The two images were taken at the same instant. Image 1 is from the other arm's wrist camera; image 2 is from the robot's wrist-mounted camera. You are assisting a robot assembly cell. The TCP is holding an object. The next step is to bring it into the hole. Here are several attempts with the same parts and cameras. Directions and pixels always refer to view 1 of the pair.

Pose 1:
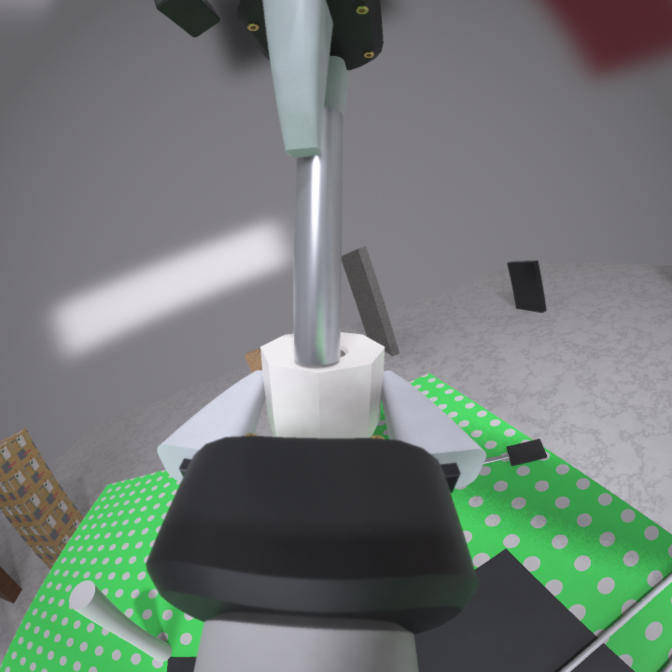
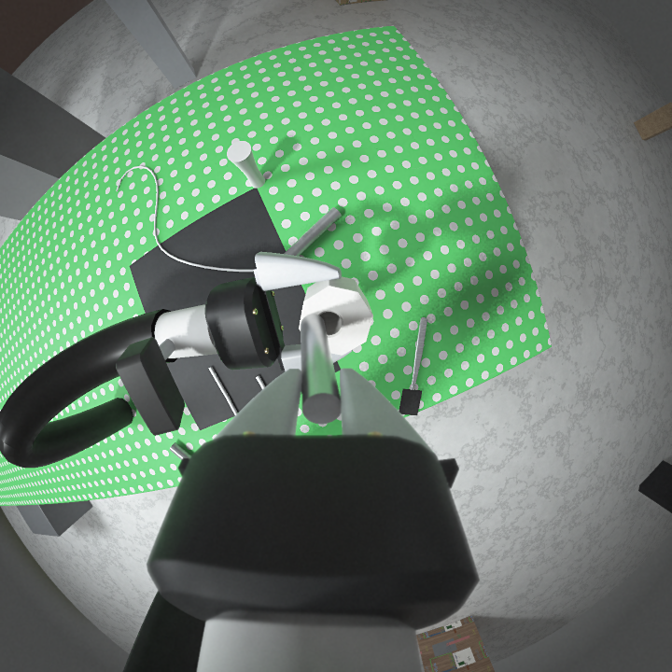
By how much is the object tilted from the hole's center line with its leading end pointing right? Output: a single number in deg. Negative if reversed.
-1.1
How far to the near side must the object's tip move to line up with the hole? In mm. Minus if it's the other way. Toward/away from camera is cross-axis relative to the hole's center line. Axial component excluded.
-11.6
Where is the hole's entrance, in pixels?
(323, 350)
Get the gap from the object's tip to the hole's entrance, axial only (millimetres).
1.0

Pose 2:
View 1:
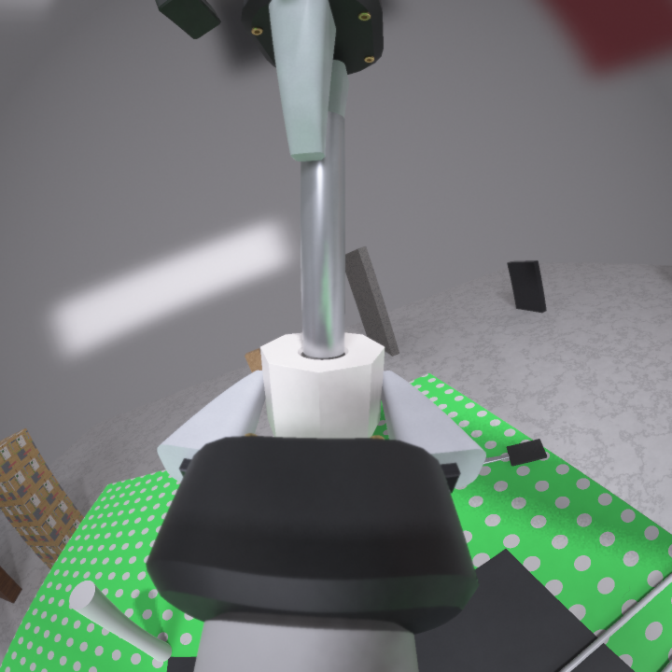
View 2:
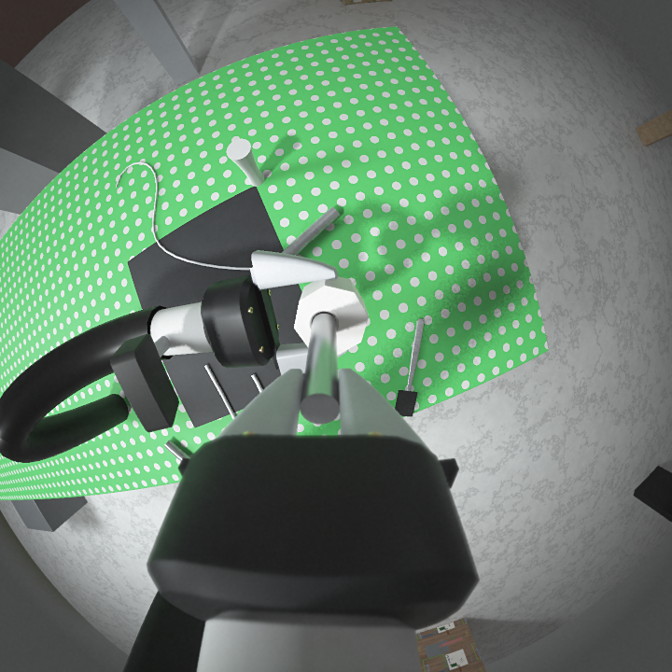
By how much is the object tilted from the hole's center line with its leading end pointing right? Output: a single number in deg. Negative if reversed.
0.1
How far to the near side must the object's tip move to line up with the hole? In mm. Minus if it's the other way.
-0.1
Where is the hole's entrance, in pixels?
(323, 350)
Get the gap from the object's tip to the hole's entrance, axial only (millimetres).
0.2

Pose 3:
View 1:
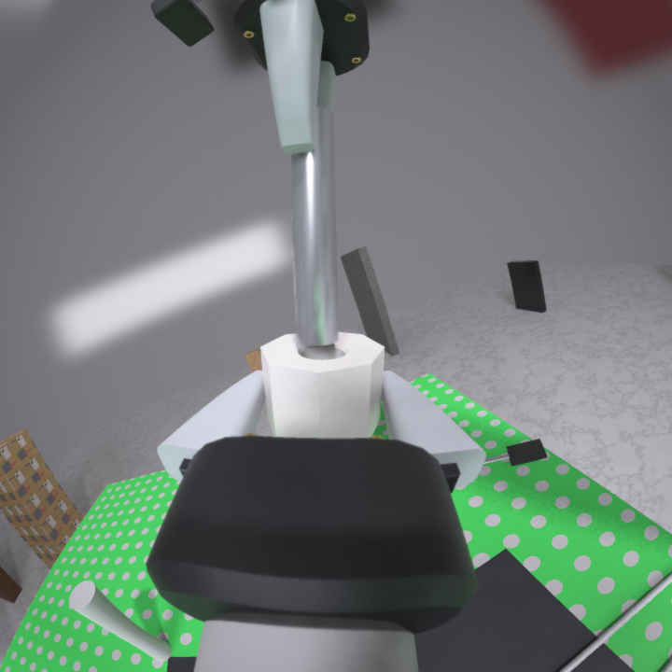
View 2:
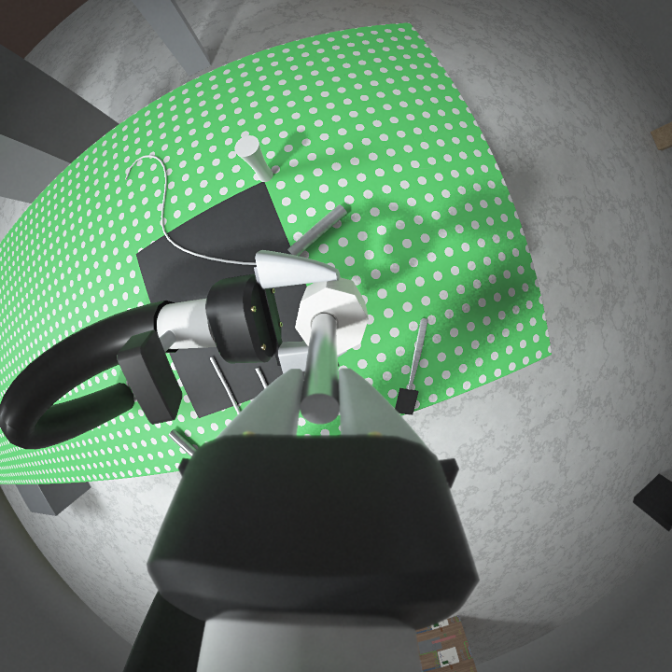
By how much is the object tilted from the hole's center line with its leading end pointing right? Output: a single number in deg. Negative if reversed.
1.2
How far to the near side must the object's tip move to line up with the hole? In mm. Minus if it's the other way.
0.4
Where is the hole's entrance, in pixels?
(323, 350)
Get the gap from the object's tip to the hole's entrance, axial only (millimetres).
4.7
